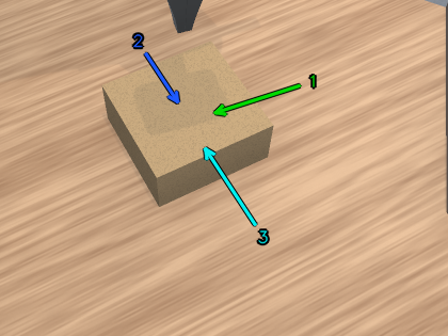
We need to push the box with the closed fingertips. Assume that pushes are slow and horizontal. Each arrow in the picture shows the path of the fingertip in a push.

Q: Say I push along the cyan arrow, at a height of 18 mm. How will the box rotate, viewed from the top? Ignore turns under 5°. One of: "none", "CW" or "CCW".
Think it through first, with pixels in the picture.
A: The push goes from (255, 224) to (205, 149).
In the picture, it goes mostly up.
The center of mass is at (185, 121).
The push's line passes through the center of mass.
Pushing up, through the center of mass, slides it with almost no turn.
Answer: none
